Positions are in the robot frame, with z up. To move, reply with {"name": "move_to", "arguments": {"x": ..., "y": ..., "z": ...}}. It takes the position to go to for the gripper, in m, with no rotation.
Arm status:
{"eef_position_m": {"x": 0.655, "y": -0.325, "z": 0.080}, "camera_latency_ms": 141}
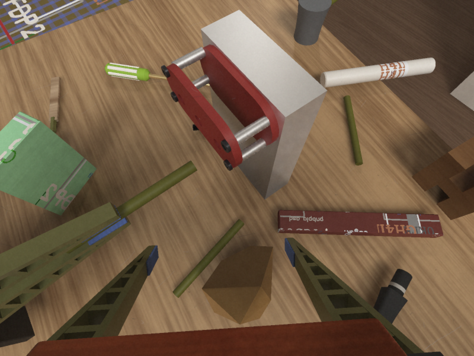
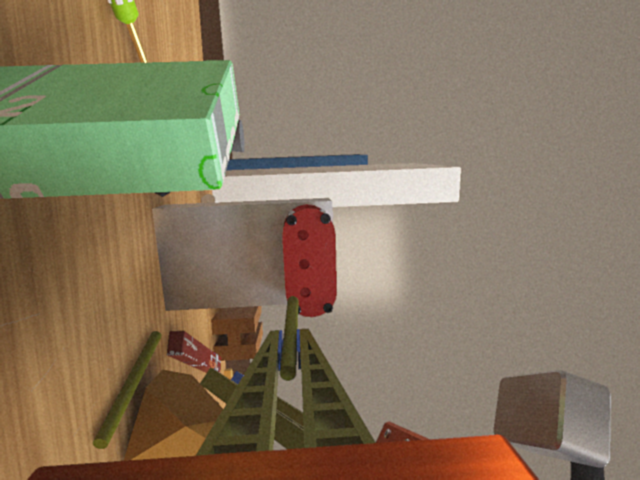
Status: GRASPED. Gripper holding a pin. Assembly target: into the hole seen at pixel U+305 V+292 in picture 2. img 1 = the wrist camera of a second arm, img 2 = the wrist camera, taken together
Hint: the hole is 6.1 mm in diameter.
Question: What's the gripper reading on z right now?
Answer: 0.080
